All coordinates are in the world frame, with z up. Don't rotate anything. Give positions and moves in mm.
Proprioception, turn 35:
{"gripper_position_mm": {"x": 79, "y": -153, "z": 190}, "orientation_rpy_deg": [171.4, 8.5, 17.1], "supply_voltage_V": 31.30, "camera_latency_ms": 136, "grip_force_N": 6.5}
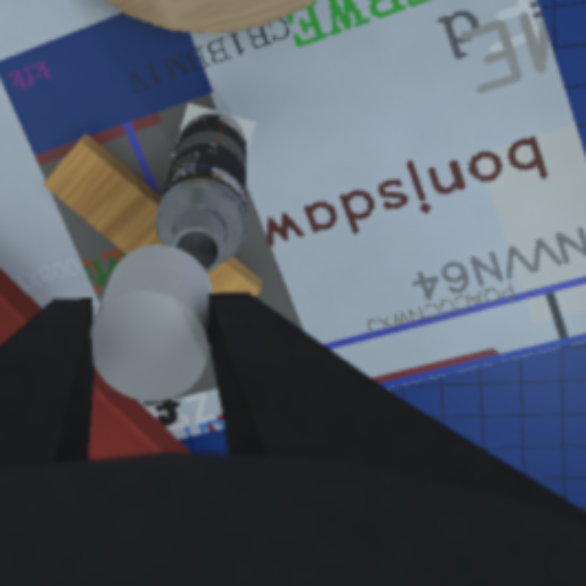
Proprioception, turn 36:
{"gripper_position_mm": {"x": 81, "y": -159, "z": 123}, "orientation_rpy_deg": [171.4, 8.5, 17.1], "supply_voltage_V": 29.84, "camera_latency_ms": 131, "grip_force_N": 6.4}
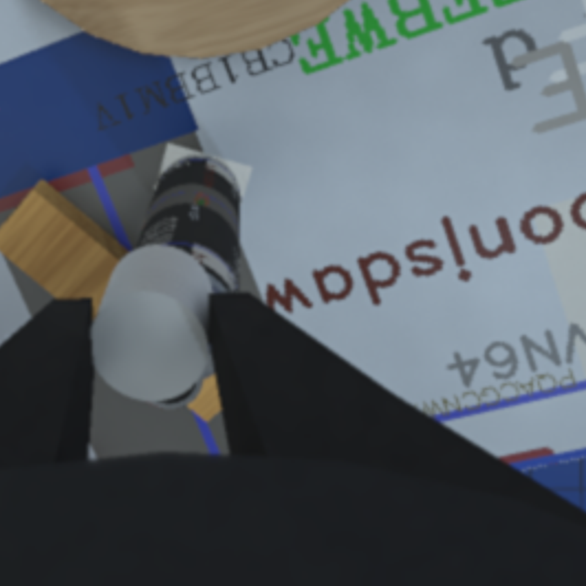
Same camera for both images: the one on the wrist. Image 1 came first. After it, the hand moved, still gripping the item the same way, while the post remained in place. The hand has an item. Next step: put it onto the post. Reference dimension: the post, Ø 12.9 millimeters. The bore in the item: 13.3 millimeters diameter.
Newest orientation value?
[171.4, 8.5, 17.1]
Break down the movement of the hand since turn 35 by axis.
{"x": 2, "y": -6, "z": -67}
